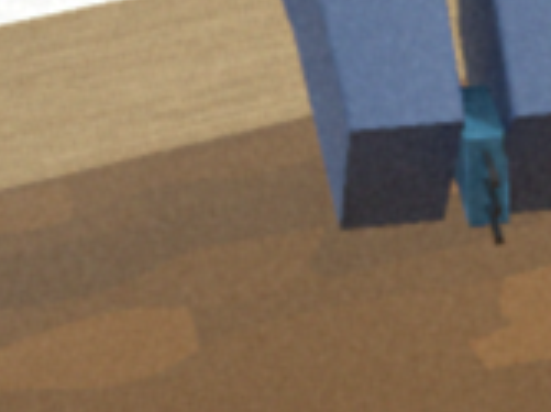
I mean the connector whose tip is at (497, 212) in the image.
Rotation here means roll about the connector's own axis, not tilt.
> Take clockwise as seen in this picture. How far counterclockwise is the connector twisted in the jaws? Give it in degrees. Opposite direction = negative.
2
